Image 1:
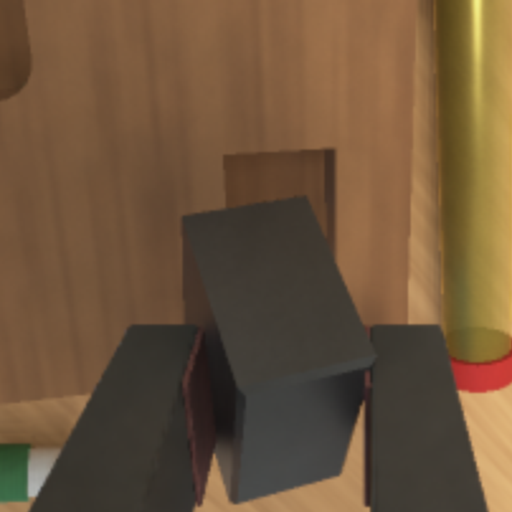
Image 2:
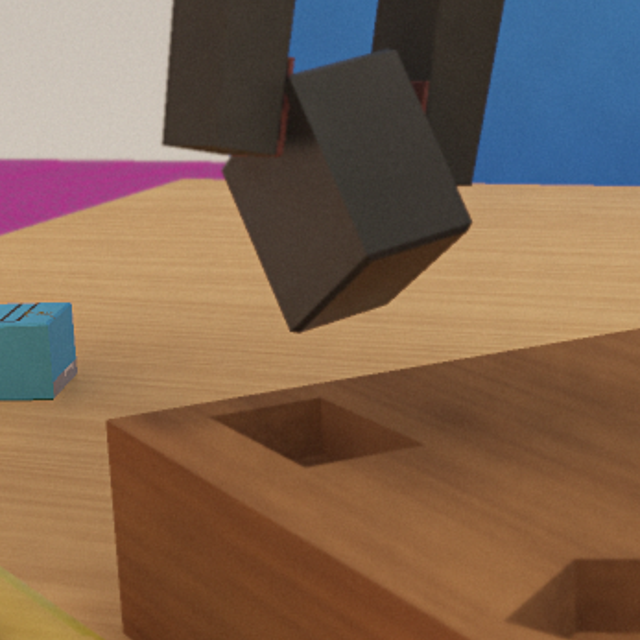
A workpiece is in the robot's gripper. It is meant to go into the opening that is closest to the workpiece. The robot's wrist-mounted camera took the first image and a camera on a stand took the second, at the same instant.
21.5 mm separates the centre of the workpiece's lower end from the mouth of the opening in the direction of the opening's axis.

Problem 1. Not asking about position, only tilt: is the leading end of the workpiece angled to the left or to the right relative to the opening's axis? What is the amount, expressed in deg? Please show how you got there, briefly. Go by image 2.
Leading end at (380, 284)
20 mm back along its center line: (327, 163)
If it were straight, that would be at (374, 148)
The difference has a component of 47.0 px to the left
At about 6.82 px/mm, that's 47.0 / 6.82 = 6.9 mm
Its tail end leans asin(6.9 / 20) = 20° that way, so its leading end points to the right
Final answer: 20° right
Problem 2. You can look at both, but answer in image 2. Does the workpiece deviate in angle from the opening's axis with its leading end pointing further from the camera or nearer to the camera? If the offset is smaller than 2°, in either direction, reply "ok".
nearer
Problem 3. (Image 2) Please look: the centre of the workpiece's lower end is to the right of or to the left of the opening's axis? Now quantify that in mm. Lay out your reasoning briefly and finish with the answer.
Leading end at (380, 284), opening at (313, 430)
Gap along the axis ≈ 21.5 mm
Pushed straight in, it lands at (386, 425)
Its miss has a component of 73.6 px to the right
Scale that way ≈ 6.68 px/mm
Offset = 73.6 / 6.68 = 11.0 mm
Final answer: 11.0 mm right
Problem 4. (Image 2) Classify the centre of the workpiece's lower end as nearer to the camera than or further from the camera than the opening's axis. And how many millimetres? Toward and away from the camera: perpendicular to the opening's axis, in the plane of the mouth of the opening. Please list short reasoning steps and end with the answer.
Image 2: leading end at (380, 284), opening at (313, 430)
Image 1: leading end at (239, 274), opening at (283, 245)
Let g be the gap along the axis, d the offset away from image 2's camera, and s the offset to the right in image 2
s ≈ 11.0 mm
In image 2 it looks 20.9 mm out along the axis: 0.96 g + 0.27 d - 0.01 s = 20.9
In image 1 it looks -7.9 mm across the axis (right is positive): -0.75 d - 0.66 s = -7.9
Solving: g = 21.6 mm, d = 0.9 mm
Final answer: 0.9 mm further
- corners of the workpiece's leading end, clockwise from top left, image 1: (186, 214), (298, 196), (281, 321), (188, 341)
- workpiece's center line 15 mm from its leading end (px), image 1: (267, 353)
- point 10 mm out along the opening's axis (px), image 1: (293, 265)
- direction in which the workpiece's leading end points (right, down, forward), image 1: [-0.35, -0.77, 0.53]
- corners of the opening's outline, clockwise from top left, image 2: (208, 416), (320, 397), (425, 445), (304, 467)
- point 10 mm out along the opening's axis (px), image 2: (309, 365)
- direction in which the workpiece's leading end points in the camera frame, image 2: [0.38, 0.91, -0.16]
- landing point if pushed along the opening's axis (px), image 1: (223, 227)
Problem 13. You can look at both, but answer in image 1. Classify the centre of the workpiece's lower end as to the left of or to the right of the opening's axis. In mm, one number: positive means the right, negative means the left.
-8.4
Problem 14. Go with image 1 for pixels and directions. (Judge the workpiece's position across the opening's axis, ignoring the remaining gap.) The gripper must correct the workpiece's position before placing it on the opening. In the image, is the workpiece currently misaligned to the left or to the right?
To the left
